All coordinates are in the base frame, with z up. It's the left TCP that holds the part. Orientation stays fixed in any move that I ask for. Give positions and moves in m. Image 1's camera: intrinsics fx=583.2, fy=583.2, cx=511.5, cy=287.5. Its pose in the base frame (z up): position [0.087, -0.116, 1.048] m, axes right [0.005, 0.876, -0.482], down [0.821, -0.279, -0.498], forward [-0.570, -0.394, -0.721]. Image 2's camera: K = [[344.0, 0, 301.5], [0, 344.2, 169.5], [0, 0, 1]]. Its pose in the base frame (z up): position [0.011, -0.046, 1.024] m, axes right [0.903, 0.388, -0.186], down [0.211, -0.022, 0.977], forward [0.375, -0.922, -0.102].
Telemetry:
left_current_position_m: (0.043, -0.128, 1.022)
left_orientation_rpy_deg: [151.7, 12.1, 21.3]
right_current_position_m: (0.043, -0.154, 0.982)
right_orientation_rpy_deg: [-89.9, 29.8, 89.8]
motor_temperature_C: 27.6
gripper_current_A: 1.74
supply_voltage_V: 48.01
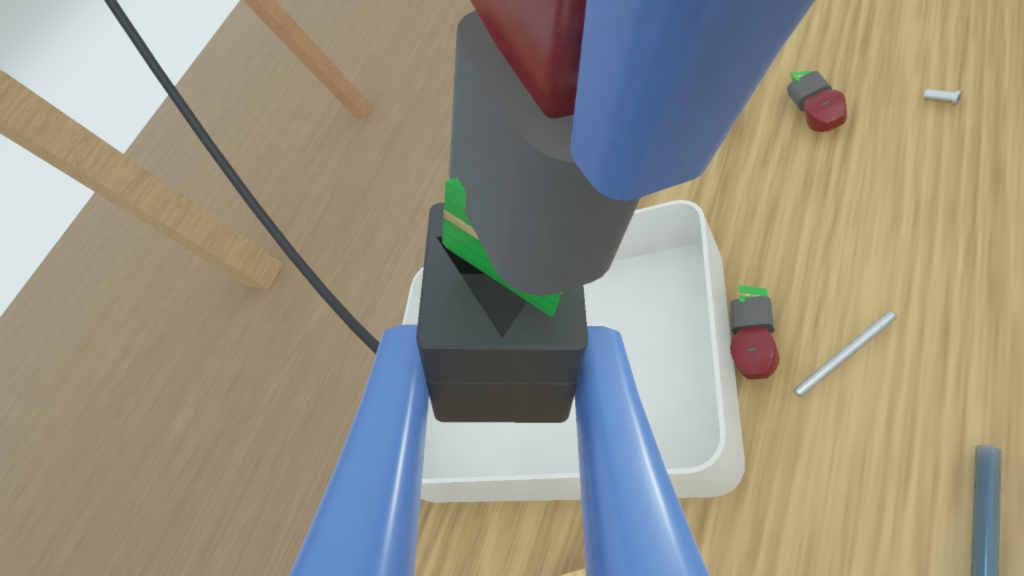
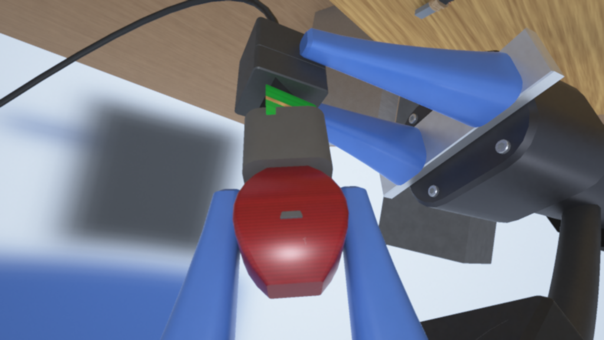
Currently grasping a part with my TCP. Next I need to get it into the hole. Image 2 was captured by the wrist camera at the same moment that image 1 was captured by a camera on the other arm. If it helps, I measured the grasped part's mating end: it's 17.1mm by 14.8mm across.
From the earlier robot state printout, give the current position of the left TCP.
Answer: (0.043, -0.128, 1.022)
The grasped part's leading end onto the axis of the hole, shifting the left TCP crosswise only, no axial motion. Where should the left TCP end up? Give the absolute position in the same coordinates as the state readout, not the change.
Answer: (0.043, -0.130, 1.023)
